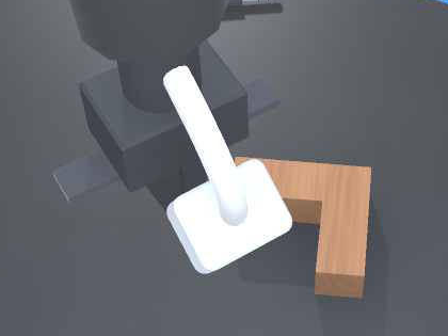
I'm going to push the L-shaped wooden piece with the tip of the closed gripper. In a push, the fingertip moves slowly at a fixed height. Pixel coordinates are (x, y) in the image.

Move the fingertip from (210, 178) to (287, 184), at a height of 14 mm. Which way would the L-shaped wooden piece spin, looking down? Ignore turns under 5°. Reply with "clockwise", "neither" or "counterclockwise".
clockwise
